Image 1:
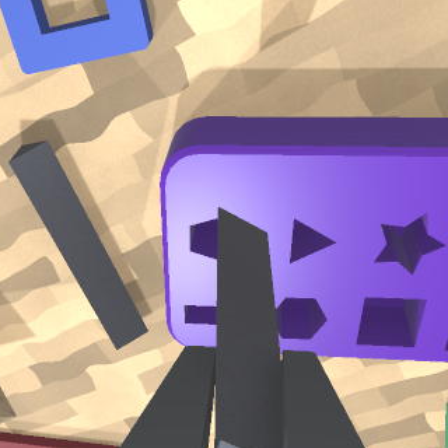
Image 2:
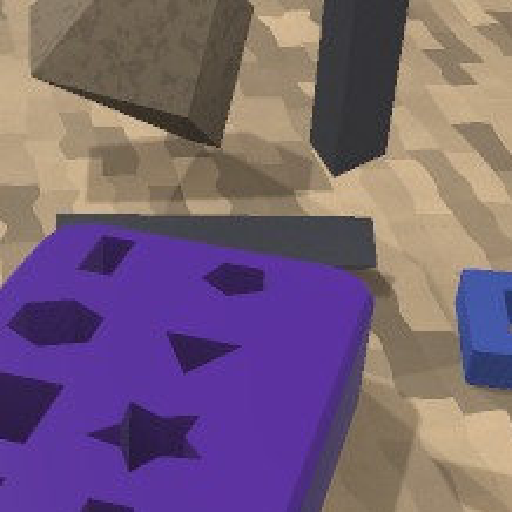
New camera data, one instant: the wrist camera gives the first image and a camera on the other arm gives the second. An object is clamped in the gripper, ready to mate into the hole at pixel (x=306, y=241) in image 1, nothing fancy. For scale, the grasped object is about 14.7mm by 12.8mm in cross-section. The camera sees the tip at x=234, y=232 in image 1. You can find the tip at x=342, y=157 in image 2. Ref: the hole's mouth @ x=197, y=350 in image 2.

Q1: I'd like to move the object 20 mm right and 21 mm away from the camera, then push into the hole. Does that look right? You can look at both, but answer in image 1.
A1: No. Swing the object's tail end 4° left, pivoting on its tip. Then make that move, and push it straight in.

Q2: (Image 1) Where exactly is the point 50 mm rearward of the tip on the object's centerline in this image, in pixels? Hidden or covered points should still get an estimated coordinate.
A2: x=237, y=352

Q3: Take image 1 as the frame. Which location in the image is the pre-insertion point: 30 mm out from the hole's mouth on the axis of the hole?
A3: x=310, y=294

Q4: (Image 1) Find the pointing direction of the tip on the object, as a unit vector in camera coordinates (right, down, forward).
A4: [0.07, -0.65, 0.76]

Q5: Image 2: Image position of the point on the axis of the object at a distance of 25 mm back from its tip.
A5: x=360, y=18

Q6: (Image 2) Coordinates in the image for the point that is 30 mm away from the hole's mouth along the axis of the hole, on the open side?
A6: x=206, y=203

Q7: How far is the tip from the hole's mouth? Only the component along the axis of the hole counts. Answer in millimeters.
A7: 33 mm

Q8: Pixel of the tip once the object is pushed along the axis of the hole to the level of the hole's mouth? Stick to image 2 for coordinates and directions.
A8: x=321, y=316

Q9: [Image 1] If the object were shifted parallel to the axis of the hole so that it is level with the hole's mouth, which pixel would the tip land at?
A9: x=239, y=178
